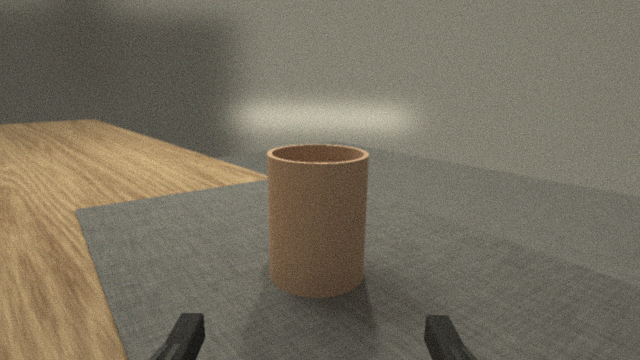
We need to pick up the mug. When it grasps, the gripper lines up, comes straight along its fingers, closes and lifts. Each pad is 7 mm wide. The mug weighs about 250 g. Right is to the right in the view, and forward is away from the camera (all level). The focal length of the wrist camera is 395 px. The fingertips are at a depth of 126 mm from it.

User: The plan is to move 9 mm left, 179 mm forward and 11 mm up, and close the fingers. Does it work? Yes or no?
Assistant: No

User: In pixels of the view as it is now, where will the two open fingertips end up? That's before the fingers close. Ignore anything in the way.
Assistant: (259, 165) and (352, 167)

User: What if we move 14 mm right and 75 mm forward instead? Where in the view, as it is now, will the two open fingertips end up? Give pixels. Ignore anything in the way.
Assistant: (274, 234) and (413, 235)

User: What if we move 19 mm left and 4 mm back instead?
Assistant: (141, 332) and (367, 334)

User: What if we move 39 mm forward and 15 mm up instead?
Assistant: (229, 235) and (402, 237)

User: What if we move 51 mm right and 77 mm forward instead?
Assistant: (348, 234) and (485, 235)

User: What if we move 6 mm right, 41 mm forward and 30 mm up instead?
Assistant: (244, 197) and (419, 199)
